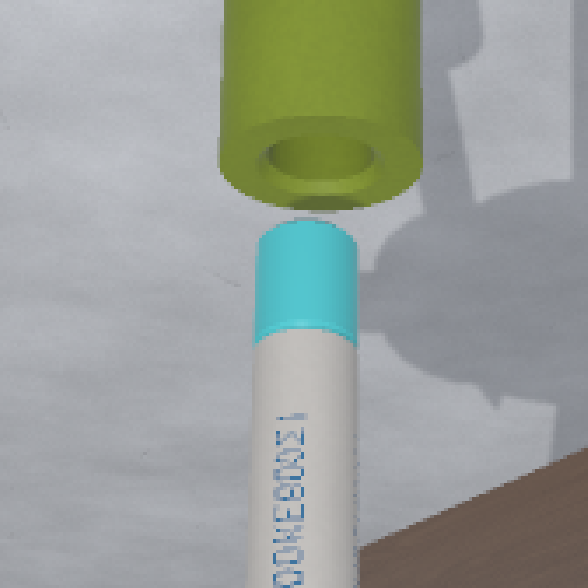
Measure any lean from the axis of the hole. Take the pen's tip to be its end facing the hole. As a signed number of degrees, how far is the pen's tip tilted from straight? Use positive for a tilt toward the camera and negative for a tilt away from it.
-9°
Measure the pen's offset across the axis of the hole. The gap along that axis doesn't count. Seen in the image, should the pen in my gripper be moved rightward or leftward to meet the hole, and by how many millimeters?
Rightward, 1.4 mm
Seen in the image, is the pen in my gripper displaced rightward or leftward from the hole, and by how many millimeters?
Leftward, 1.4 mm
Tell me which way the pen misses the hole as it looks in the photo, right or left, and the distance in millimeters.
Left, 1.4 millimeters
